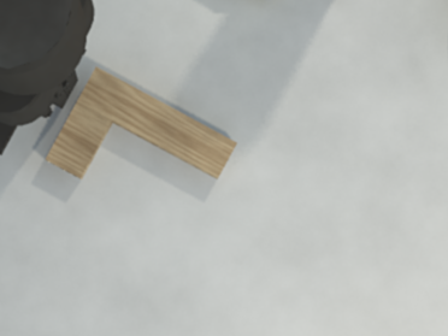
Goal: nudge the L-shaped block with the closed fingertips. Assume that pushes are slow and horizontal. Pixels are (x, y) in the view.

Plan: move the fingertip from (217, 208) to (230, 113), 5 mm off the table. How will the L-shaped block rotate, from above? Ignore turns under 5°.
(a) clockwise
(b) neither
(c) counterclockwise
c
